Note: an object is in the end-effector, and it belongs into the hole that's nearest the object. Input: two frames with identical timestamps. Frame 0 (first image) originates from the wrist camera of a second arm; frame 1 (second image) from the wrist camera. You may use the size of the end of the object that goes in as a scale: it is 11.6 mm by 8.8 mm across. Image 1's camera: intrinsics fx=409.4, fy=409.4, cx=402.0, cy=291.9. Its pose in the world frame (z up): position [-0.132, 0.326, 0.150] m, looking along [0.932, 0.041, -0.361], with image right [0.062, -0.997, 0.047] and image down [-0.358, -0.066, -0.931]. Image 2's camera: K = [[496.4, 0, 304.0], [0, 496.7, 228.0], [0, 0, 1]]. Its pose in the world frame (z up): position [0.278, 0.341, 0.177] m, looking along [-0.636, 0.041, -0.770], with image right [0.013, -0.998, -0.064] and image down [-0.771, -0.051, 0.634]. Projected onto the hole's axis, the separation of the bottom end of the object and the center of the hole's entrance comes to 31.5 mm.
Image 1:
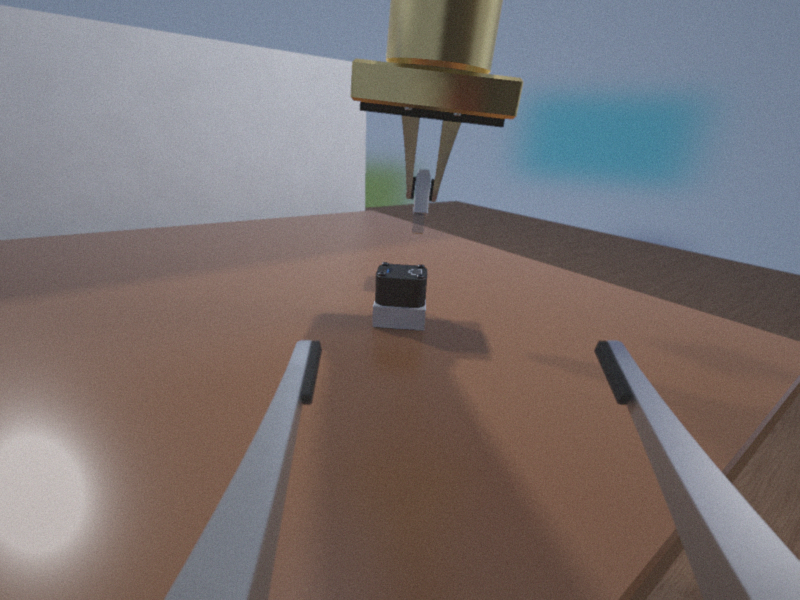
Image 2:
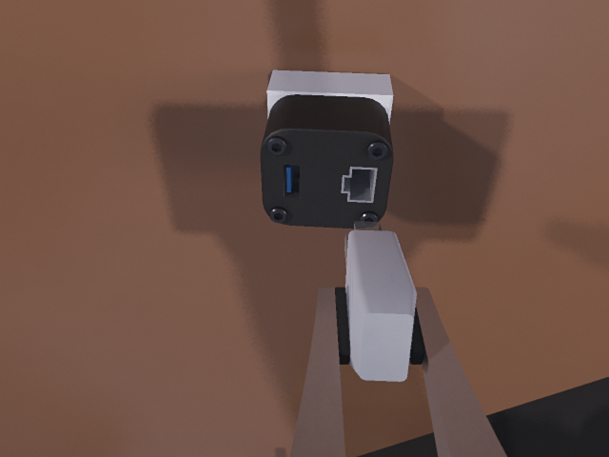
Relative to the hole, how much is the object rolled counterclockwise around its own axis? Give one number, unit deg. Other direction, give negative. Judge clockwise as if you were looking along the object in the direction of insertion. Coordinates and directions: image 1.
1
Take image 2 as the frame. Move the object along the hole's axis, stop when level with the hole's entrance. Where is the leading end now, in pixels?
(362, 176)
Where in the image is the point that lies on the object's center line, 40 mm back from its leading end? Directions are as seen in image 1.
(422, 183)
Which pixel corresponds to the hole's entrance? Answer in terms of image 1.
(416, 271)
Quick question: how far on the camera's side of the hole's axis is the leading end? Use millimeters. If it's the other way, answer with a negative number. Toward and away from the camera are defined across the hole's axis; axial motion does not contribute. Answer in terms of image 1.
-3.3
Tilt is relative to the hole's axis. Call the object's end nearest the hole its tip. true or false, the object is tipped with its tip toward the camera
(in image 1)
true
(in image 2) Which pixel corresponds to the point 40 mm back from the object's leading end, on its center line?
(380, 321)
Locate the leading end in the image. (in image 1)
(418, 233)
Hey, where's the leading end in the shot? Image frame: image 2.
(365, 241)
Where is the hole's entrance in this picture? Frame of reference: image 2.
(361, 185)
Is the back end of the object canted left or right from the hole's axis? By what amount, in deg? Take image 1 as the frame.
Right, 1 degree
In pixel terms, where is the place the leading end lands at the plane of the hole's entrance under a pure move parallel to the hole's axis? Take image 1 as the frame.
(416, 270)
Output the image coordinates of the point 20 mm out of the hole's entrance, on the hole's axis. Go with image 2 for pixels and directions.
(363, 224)
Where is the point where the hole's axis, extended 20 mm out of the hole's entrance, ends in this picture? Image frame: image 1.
(418, 248)
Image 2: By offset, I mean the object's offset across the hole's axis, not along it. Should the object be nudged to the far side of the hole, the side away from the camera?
Yes
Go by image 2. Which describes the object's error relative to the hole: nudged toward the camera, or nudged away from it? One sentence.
It's nudged toward the camera.
